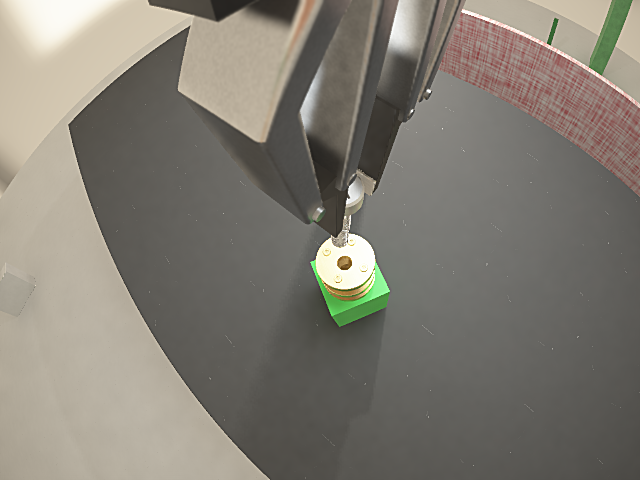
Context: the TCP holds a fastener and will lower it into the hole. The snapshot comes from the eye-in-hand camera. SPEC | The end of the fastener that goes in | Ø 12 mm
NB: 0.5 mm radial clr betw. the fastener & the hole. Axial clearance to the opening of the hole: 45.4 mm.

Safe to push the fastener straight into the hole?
Not yet. Tilt the fastener's top 6° left and 2° away from the camera, pivoting on its lower end. Move the fastener 1 mm left and 1 mm away from the camera. Then push it straight in.
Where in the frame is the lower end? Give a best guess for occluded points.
[339, 240]
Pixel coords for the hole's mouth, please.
[344, 262]
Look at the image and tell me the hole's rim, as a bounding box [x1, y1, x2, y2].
[336, 255, 352, 270]
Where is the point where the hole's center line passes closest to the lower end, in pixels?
[338, 239]
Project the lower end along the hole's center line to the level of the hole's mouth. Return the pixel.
[345, 263]
